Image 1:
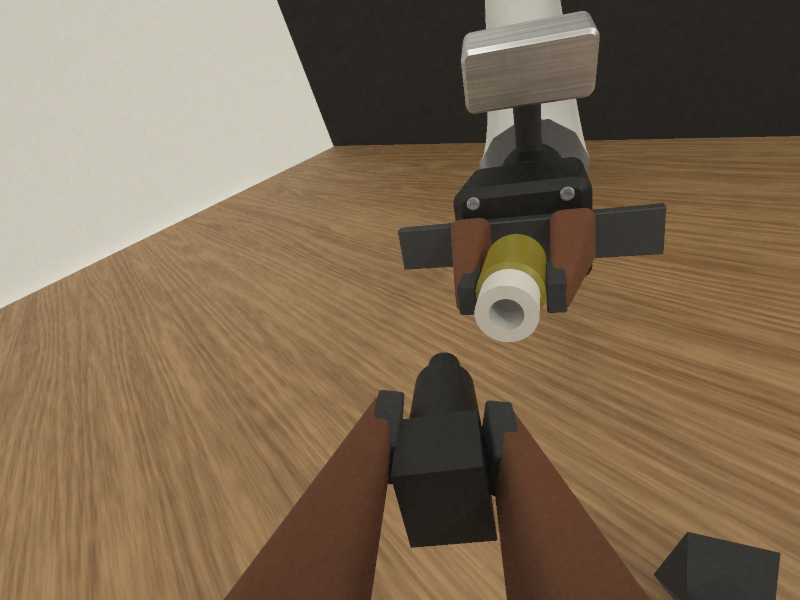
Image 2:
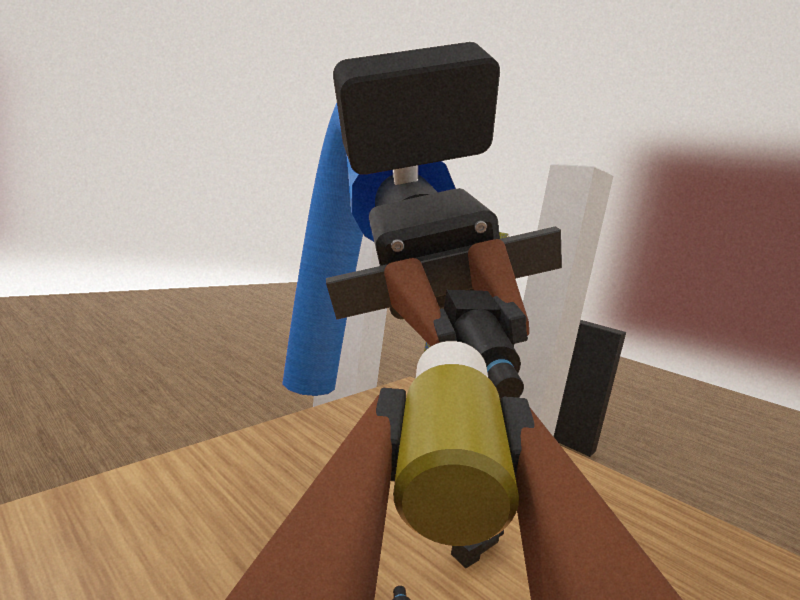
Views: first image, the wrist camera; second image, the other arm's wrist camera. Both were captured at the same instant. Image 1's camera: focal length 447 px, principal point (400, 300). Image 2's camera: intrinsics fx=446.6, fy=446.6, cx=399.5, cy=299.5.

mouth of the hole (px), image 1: (506, 314)
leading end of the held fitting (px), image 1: (444, 365)
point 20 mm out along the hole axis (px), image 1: (498, 356)
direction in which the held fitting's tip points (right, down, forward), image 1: [0.09, -0.36, 0.93]
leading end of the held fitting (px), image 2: (509, 390)
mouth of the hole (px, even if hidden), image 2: (451, 372)
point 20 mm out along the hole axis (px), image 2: (450, 334)
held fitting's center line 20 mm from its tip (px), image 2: (486, 349)
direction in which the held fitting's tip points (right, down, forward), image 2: [0.12, 0.42, -0.90]
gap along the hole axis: 9.3 mm
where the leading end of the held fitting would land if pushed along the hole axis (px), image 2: (514, 411)
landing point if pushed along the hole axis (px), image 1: (451, 346)
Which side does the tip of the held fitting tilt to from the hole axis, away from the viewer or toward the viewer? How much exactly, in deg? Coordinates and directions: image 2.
6° away
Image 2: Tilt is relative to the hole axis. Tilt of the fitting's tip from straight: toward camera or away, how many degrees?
Away, 6°
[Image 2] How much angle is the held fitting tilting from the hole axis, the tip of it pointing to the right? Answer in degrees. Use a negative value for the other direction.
11
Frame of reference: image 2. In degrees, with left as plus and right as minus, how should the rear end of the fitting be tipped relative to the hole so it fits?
-11°
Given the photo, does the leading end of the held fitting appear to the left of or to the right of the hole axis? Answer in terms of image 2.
right
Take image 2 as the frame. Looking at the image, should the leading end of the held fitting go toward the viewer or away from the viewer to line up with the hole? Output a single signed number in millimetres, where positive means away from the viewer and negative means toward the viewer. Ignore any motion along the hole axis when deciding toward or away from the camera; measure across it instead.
-12.6
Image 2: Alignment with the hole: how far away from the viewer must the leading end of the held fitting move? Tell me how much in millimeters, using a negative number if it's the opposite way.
-12.6
